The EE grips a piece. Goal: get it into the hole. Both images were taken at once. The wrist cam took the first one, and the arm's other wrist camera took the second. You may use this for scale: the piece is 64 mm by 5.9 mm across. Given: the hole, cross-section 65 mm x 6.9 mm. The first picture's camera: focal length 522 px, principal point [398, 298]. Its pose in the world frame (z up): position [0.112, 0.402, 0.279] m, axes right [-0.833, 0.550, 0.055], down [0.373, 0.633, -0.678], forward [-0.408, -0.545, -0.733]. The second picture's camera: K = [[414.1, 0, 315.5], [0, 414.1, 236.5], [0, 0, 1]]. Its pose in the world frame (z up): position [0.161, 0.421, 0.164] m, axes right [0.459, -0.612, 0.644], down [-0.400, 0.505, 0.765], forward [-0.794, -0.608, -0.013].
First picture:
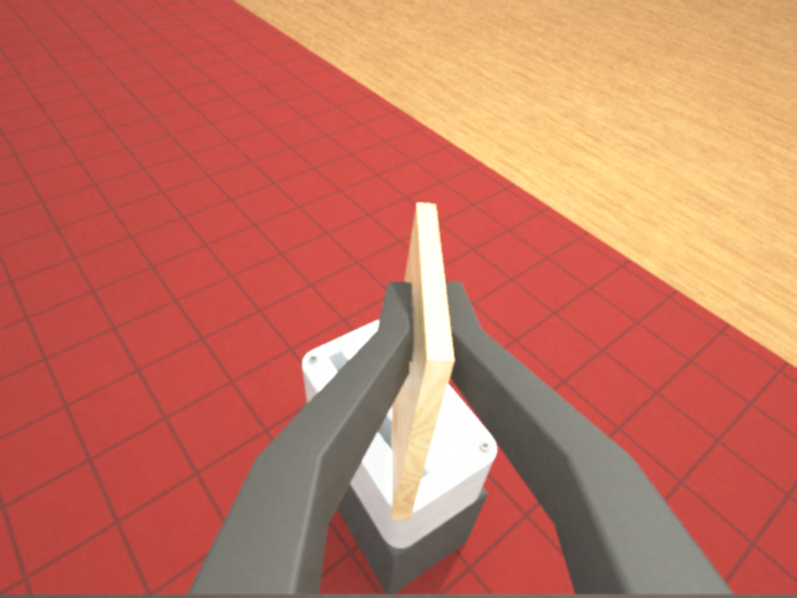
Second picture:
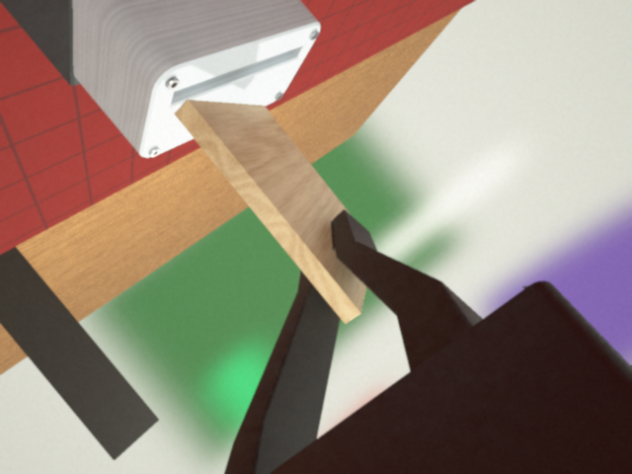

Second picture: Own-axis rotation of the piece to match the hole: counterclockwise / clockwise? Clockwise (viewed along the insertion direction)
Counterclockwise
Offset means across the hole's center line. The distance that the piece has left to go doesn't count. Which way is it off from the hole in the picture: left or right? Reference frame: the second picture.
Left
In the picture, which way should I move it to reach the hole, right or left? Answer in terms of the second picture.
right
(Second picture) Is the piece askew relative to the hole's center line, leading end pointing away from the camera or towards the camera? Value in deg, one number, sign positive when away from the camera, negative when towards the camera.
-6
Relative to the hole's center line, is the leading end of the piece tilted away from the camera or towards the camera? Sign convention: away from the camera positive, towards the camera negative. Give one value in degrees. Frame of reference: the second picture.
-6
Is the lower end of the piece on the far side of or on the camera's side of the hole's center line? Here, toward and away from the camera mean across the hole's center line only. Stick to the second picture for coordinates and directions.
Camera's side
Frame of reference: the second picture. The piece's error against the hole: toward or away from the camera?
Toward
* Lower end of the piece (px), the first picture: [399, 432]
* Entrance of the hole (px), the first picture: [374, 409]
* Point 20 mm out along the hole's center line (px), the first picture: [375, 381]
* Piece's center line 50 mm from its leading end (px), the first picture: [418, 335]
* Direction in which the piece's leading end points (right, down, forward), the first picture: [-0.11, 0.74, 0.66]
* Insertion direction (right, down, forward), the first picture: [-0.05, 0.68, 0.73]
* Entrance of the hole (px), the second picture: [245, 72]
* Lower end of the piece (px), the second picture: [227, 108]
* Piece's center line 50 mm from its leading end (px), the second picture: [319, 222]
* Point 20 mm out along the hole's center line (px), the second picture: [280, 114]
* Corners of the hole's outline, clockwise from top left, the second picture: [175, 92], [305, 45], [298, 58], [171, 106]
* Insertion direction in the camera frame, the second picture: [-0.64, -0.76, 0.01]
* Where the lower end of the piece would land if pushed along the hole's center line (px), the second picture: [209, 85]
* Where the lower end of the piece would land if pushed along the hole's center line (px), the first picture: [398, 445]
